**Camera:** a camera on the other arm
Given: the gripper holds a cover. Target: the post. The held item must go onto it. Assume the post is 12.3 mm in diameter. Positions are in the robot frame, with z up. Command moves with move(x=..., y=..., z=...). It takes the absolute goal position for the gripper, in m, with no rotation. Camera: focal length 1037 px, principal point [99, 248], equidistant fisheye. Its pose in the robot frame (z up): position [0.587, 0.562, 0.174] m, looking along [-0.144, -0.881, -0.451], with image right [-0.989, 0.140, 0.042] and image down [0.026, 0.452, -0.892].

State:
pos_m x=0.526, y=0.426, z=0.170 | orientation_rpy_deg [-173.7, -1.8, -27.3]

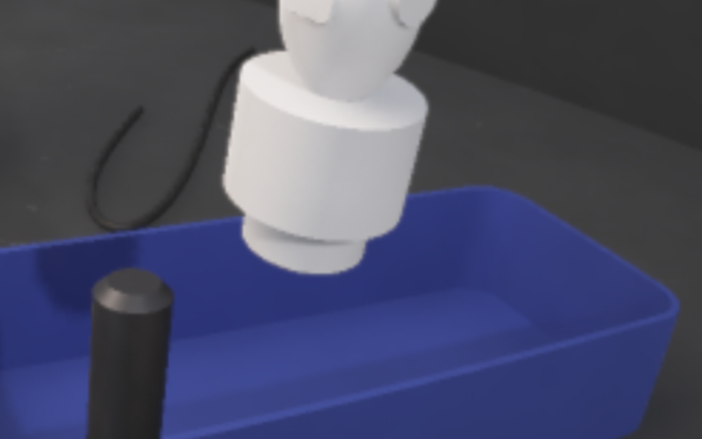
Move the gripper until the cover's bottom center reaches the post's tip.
move(x=0.556, y=0.436, z=0.169)
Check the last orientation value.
[-173.7, -1.8, -27.3]
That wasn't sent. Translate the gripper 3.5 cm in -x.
move(x=0.491, y=0.426, z=0.170)
